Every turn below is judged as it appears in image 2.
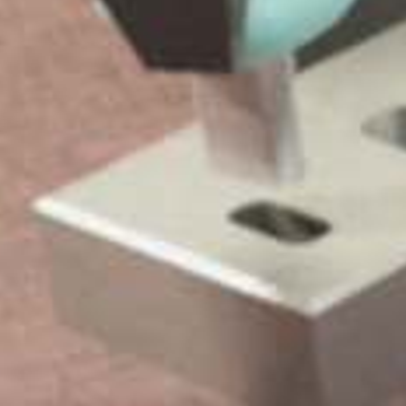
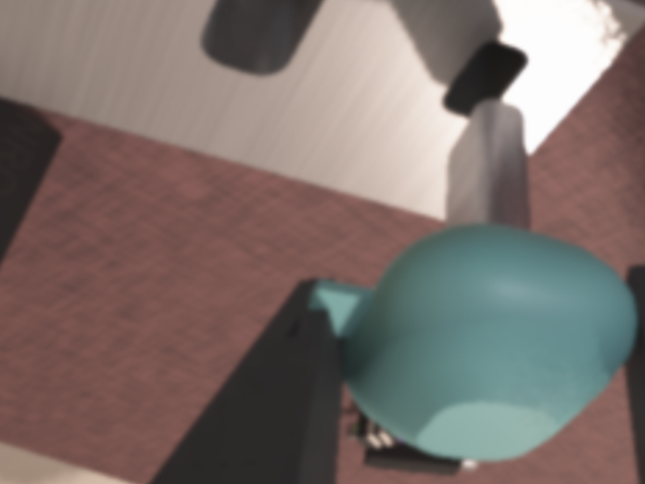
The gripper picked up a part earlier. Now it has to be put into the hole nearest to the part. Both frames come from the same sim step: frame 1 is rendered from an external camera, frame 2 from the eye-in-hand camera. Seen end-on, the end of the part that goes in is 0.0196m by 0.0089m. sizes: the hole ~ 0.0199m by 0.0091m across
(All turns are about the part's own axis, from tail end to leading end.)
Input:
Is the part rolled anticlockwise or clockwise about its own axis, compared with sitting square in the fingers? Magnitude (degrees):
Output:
22.6° clockwise
